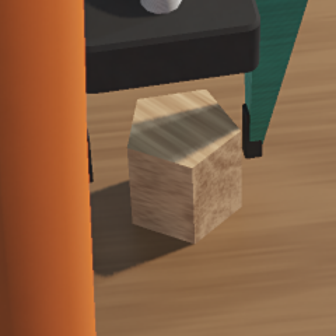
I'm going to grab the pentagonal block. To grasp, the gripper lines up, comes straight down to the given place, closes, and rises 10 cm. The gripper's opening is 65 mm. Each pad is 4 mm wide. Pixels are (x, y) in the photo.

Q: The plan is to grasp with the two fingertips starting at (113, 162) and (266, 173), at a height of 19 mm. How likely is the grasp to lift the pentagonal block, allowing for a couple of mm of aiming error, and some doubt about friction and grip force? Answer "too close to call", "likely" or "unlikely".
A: likely
